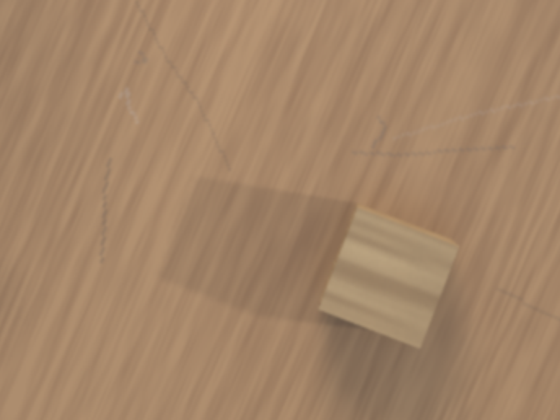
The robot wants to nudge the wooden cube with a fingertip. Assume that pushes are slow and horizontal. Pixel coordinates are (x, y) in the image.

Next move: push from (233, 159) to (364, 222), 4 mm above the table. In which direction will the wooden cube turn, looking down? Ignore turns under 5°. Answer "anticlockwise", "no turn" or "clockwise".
clockwise

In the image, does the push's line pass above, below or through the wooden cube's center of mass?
Above it

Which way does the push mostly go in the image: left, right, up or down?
right
